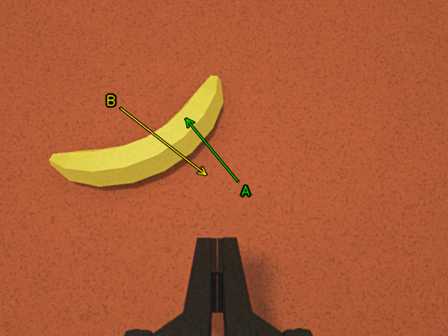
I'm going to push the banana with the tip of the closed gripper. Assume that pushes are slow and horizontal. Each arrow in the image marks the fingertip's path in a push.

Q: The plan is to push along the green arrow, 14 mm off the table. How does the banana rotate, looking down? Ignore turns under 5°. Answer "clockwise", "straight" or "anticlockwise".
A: anticlockwise
